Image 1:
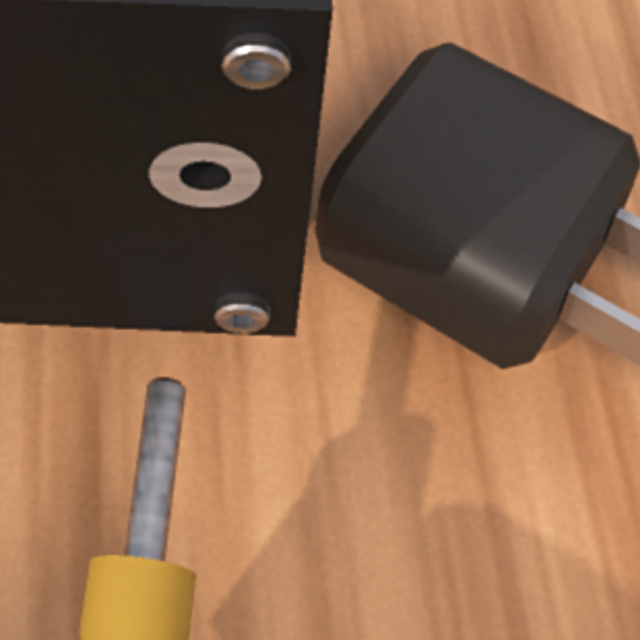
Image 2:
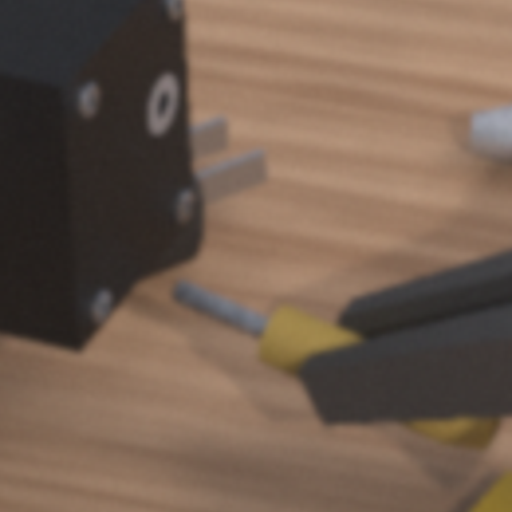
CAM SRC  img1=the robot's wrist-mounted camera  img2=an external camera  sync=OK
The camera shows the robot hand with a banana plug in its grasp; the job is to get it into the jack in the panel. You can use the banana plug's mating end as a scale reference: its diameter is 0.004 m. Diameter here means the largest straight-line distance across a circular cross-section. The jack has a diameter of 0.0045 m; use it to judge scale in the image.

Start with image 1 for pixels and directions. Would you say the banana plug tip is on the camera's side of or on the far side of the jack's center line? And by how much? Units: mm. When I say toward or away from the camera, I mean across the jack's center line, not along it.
Far side, 33.3 mm
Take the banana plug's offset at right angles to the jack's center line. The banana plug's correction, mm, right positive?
2.4 mm
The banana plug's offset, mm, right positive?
-2.4 mm
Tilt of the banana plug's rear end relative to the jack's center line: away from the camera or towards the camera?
Away
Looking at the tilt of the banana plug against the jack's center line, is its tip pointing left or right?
Right
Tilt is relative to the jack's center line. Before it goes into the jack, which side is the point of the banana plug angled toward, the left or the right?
It's angled toward the right.
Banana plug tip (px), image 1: (167, 381)
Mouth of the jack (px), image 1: (205, 175)
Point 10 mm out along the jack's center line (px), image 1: (200, 278)
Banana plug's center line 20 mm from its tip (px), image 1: (140, 591)
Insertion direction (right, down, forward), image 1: [0.05, -0.74, 0.67]
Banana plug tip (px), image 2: (175, 289)
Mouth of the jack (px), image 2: (162, 104)
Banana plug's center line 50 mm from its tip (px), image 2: (450, 412)
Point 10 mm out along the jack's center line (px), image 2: (220, 117)
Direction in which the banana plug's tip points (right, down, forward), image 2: [-0.91, -0.38, 0.19]
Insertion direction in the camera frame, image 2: [-0.95, -0.21, 0.22]
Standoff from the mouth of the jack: 2.4 mm
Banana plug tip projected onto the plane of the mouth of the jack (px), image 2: (161, 286)
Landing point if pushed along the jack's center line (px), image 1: (168, 359)
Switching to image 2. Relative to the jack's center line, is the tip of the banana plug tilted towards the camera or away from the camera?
Towards
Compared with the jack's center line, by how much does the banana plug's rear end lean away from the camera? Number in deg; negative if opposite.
3
